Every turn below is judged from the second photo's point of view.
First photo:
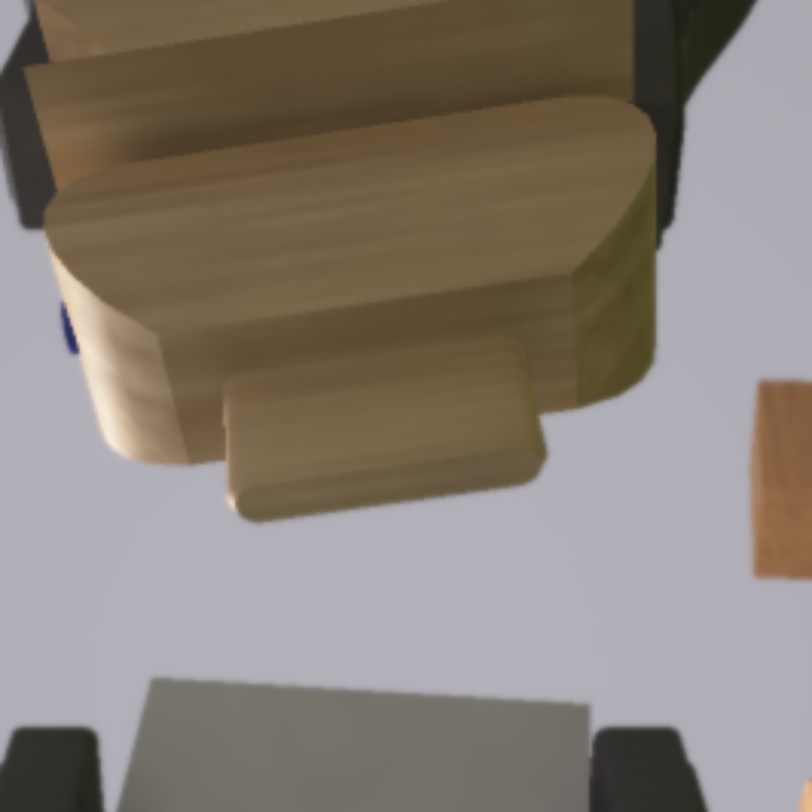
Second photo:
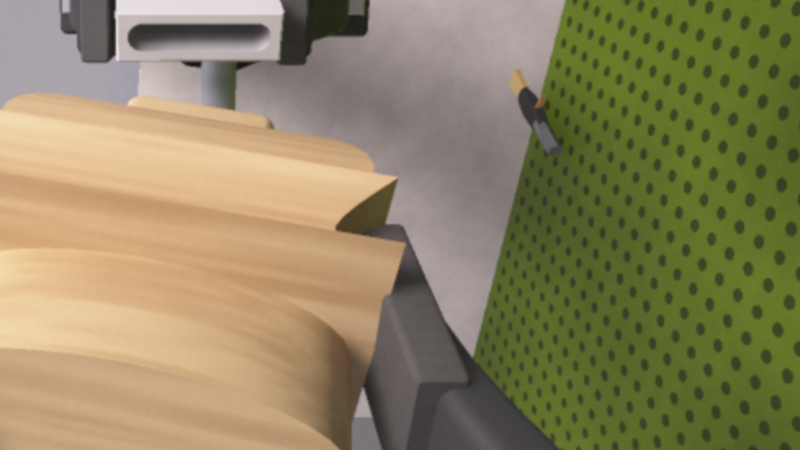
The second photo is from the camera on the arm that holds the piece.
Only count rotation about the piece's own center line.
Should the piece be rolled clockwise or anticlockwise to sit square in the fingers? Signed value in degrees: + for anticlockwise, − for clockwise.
6
